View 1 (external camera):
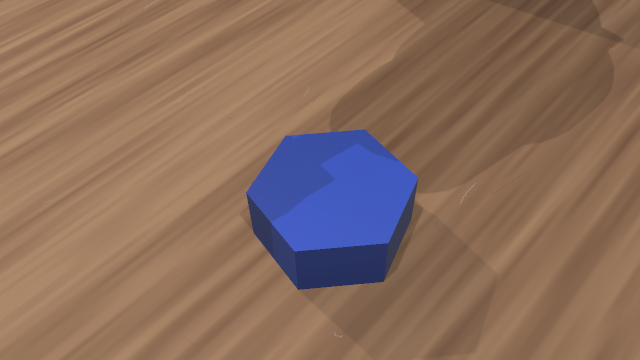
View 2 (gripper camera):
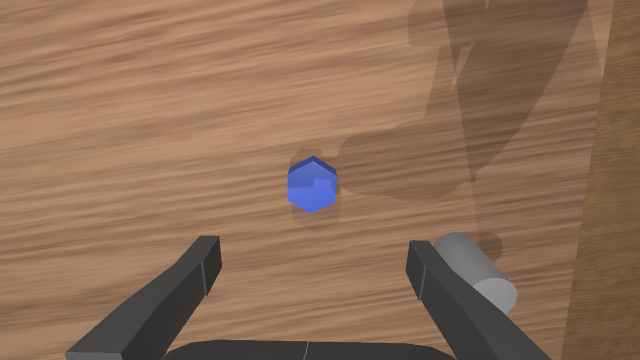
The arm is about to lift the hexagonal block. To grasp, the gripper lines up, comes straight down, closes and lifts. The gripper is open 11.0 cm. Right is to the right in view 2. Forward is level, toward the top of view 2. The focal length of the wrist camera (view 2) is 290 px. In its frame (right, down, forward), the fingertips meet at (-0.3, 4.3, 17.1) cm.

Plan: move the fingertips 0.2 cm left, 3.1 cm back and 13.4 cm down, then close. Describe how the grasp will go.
It slips out as the fingers close.

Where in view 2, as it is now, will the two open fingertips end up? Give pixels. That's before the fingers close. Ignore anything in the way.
(262, 206) and (366, 208)

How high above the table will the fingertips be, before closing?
0.6 cm

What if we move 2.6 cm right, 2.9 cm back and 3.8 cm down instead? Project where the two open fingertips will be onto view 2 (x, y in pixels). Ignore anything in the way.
(275, 256) and (423, 259)

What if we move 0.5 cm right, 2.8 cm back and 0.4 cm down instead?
(236, 286) and (409, 290)
